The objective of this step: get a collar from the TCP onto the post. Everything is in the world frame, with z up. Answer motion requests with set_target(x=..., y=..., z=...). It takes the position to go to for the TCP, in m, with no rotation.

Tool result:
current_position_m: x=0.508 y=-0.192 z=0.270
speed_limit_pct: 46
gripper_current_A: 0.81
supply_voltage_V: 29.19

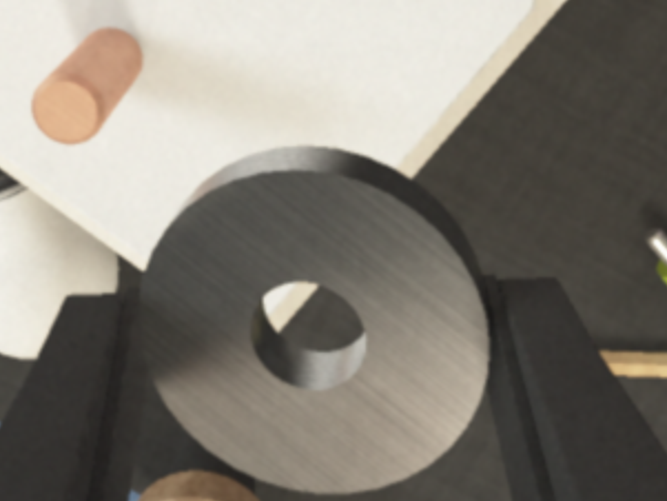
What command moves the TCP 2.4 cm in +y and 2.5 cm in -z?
set_target(x=0.508, y=-0.168, z=0.245)
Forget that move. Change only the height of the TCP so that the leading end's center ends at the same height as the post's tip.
set_target(x=0.508, y=-0.192, z=0.226)
